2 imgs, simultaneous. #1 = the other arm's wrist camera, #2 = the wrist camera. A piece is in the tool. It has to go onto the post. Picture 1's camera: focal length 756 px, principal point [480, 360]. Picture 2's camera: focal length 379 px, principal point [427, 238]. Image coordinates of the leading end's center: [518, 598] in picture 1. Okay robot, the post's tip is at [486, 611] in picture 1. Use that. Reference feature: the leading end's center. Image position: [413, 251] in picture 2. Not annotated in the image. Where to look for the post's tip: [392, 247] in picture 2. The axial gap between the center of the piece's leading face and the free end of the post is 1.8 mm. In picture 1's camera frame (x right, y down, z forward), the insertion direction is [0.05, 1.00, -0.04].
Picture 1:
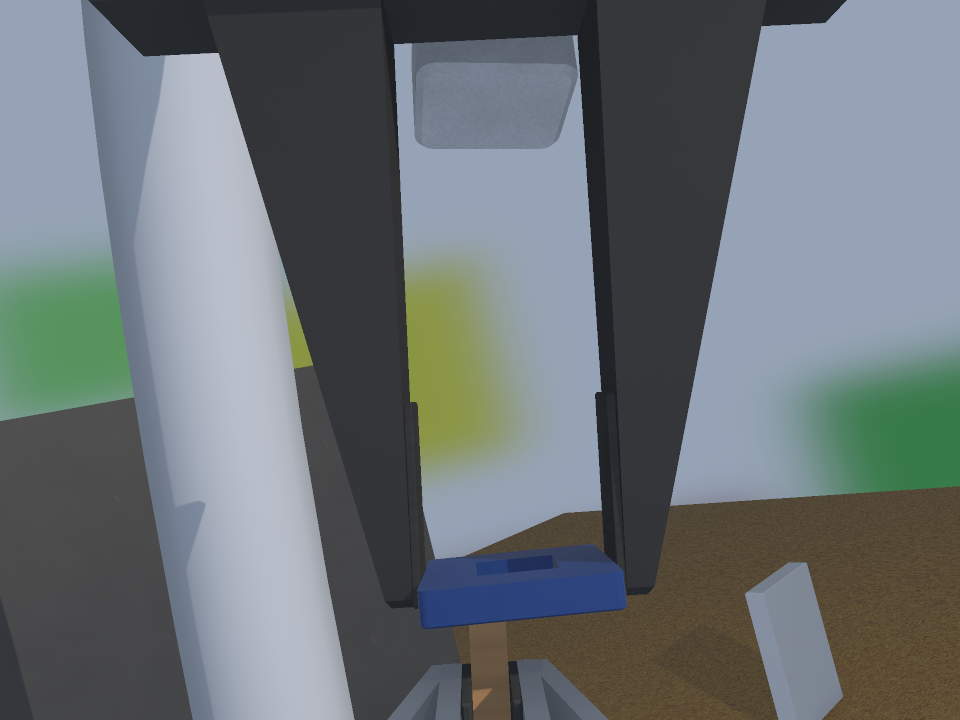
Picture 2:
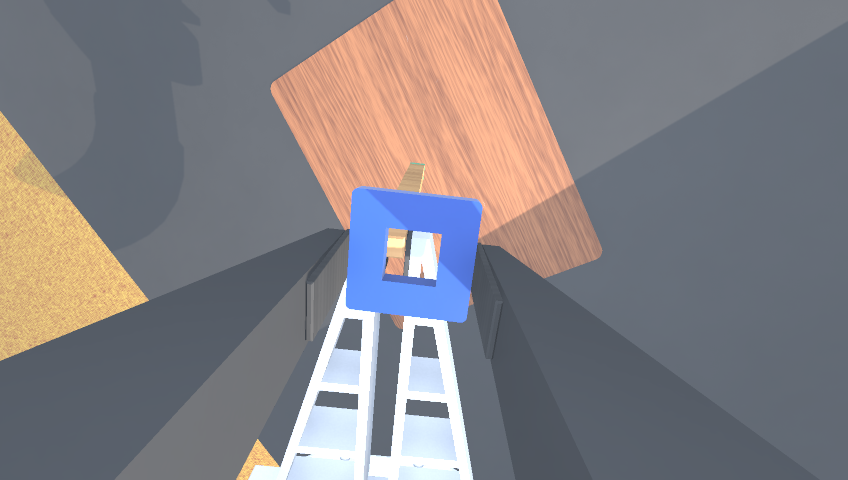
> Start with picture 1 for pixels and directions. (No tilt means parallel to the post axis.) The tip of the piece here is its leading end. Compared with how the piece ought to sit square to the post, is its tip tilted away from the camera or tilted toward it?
Toward it
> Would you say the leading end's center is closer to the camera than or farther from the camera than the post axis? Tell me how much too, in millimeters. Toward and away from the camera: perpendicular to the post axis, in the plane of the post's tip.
0 mm
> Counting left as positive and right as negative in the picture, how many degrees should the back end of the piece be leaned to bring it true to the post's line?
-3°
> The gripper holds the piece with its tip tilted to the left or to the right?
The tip is tilted to the right.
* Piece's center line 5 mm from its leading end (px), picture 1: [516, 568]
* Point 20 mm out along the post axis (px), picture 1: [480, 492]
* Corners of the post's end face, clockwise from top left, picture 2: [383, 237], [402, 239], [401, 257], [382, 255]
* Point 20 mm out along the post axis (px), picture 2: [383, 277]
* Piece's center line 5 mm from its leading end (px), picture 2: [411, 257]
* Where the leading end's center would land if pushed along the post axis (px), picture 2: [413, 249]
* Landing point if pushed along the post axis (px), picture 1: [519, 609]
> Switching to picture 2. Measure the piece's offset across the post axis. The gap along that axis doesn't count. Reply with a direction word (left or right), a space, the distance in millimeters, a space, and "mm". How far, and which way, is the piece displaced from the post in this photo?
right 6 mm
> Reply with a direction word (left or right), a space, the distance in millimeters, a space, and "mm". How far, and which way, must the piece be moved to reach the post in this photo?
left 6 mm
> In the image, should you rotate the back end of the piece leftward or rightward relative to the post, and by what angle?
Rightward, 3°
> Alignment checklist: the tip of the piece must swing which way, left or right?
left
